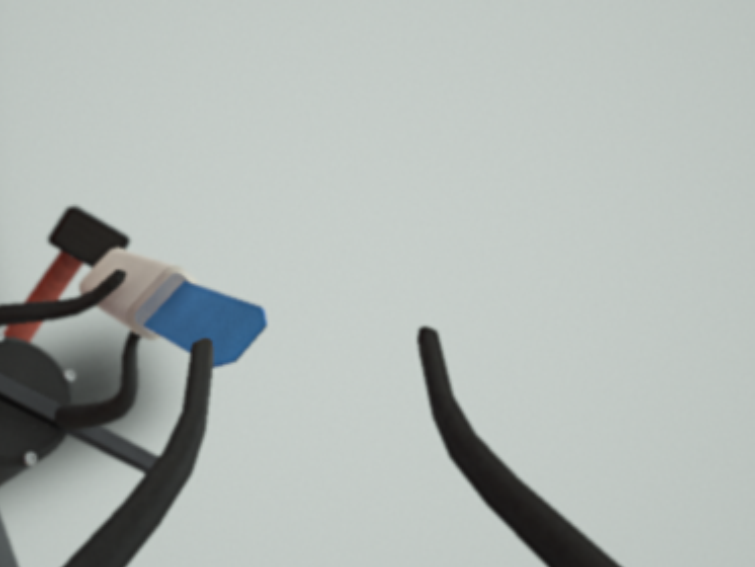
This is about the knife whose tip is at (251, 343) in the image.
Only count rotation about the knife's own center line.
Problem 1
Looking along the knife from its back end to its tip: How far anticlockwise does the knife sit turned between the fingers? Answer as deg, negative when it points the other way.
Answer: 10
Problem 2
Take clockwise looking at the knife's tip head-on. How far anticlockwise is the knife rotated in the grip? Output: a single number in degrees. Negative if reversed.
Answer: -10
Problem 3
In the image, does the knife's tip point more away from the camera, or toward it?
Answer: toward
